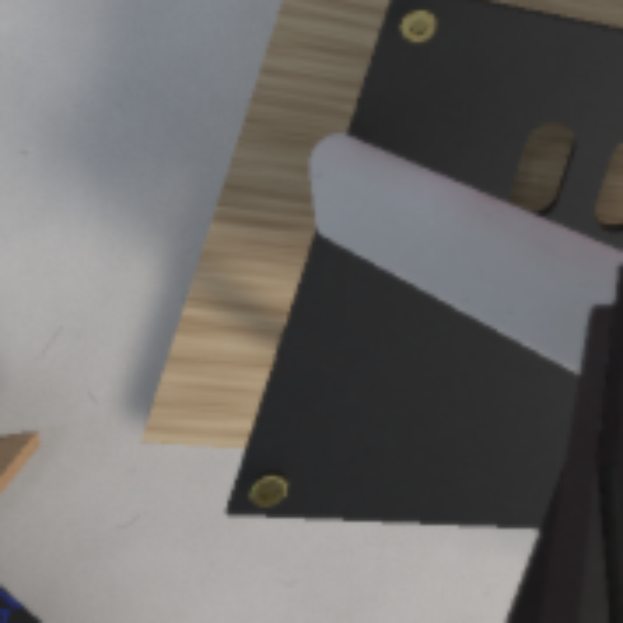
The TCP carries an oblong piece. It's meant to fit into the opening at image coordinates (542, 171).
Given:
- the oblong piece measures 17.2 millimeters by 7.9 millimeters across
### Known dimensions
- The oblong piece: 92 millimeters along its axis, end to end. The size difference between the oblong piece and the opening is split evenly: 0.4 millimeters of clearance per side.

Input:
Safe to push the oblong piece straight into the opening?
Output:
No. Tilt the oblong piece's rear end 33.1° left and 4.9° away from the camera, pivoting on its tip. Twist it 21.9° clockwise, as seen from its rear end. Move the oblong piece 34.0 mm right and 4.6 mm away from the camera. Then guide it straight in.
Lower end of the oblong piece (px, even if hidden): x=332, y=183
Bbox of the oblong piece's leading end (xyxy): [312, 139, 351, 228]
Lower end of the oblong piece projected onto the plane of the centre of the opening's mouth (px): x=333, y=177
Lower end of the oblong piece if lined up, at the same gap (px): x=543, y=178
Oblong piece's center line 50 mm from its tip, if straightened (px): x=301, y=383
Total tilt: 33.4°
